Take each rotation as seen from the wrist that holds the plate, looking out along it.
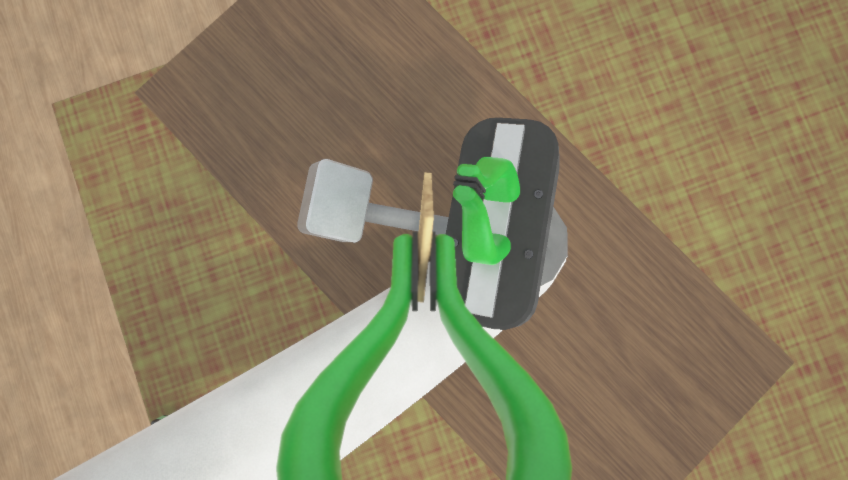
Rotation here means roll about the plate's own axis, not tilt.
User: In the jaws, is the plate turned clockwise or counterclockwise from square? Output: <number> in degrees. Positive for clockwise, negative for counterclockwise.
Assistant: 5
